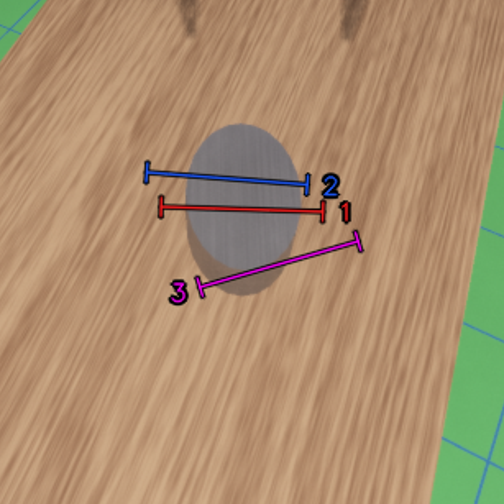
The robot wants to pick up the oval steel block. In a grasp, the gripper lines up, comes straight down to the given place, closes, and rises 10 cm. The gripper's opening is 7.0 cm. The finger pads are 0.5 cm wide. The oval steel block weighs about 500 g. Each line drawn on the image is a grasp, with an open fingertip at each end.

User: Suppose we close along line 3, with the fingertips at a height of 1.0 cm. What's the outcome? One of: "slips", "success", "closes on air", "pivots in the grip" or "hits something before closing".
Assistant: slips
